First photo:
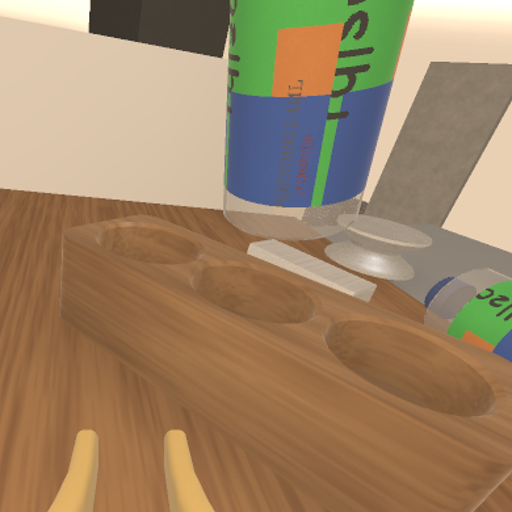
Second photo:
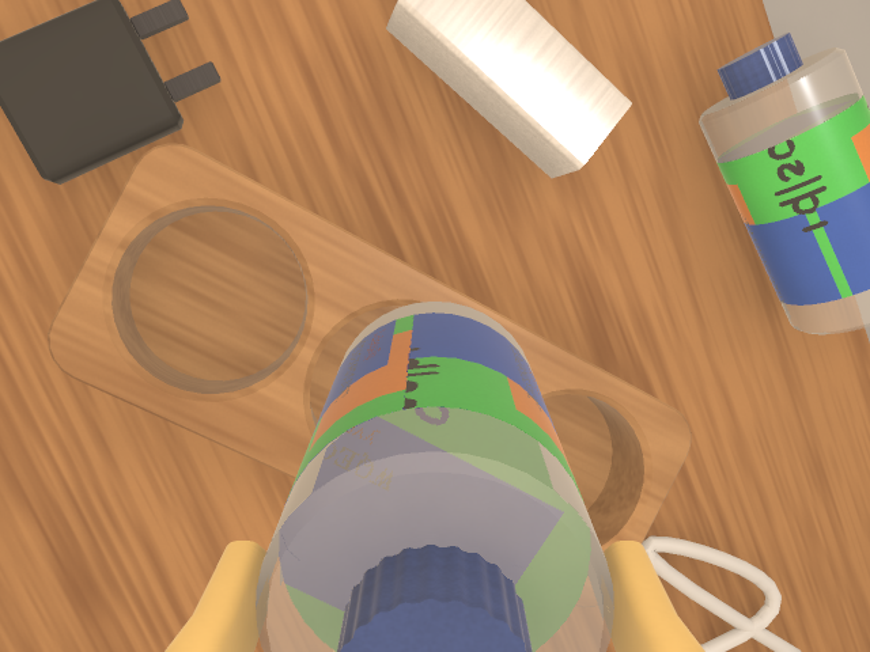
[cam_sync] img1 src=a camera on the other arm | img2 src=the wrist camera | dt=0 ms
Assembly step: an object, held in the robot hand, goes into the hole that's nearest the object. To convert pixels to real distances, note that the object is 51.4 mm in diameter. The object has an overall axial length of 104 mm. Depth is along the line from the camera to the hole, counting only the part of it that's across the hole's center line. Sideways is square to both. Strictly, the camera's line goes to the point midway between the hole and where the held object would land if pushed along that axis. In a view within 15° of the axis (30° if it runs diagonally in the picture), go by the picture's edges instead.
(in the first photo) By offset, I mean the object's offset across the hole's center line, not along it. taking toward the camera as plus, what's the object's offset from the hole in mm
-6.1 mm
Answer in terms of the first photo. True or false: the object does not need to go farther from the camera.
True
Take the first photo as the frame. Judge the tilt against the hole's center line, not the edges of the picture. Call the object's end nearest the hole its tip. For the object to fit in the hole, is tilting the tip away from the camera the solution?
No
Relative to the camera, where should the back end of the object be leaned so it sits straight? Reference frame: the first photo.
Away from the camera
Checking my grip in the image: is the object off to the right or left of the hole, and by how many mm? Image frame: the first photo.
Right, 3.2 mm
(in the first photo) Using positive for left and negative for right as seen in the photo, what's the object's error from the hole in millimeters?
-3.2 mm
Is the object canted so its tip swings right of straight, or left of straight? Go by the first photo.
Right
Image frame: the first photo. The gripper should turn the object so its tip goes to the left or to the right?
So the tip goes to the left.
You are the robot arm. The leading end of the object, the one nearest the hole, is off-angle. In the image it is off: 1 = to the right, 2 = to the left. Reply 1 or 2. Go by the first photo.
1
